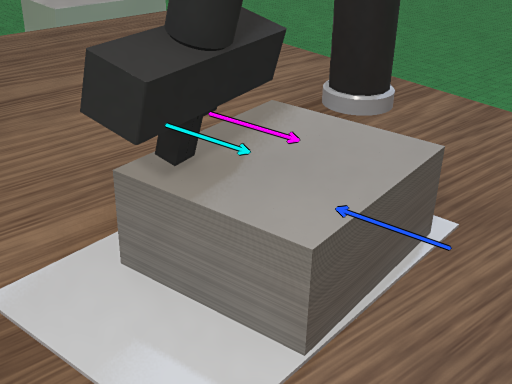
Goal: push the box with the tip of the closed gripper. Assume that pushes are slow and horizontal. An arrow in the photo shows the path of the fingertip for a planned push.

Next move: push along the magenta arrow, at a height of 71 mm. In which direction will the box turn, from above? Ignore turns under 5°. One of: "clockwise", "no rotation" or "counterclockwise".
clockwise

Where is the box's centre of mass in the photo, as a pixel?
(285, 203)
